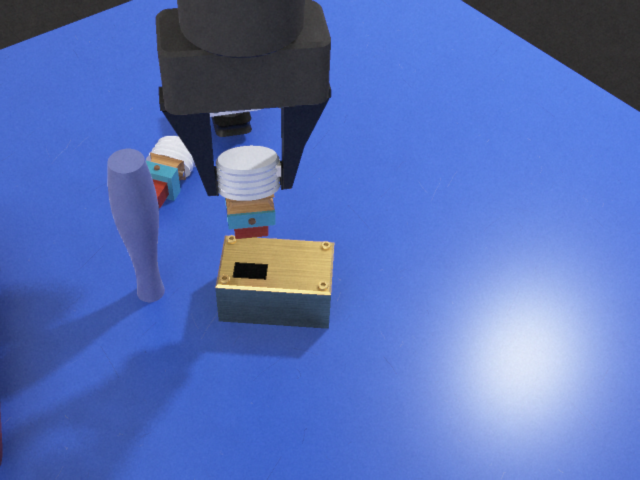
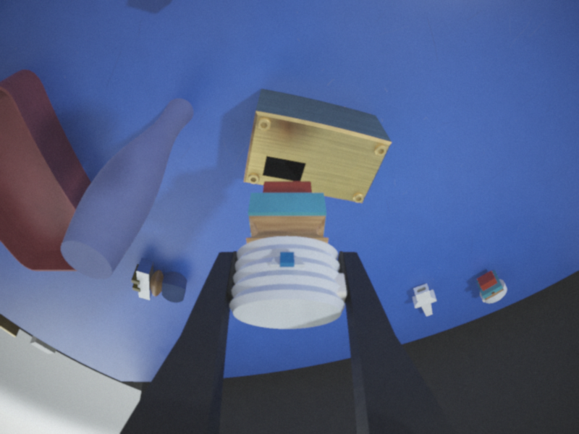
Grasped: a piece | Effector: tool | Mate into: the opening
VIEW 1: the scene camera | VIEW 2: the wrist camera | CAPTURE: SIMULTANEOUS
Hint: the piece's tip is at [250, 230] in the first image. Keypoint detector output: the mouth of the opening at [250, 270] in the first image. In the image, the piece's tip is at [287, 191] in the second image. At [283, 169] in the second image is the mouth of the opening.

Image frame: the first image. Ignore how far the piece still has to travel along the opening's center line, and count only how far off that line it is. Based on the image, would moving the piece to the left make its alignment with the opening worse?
No
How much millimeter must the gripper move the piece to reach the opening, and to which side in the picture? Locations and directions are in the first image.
1.5 mm to the left
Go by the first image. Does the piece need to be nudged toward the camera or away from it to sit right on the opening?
Toward it
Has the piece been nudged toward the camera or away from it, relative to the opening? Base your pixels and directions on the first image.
Away from it
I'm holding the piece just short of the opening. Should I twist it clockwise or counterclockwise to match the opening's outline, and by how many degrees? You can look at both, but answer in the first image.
Clockwise, 12.6 degrees.
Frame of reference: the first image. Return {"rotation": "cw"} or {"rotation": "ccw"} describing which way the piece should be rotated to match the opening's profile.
{"rotation": "cw"}
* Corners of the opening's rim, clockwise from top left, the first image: [234, 261], [268, 264], [266, 279], [232, 277]
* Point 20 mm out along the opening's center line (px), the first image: [249, 250]
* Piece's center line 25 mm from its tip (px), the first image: [249, 203]
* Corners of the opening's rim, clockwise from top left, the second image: [266, 155], [306, 163], [300, 182], [262, 175]
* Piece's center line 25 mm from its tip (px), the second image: [287, 230]
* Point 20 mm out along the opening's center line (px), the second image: [283, 191]
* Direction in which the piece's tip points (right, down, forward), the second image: [0.00, -0.70, 0.72]
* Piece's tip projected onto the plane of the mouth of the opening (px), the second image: [287, 157]
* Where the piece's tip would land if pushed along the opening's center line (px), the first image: [252, 261]
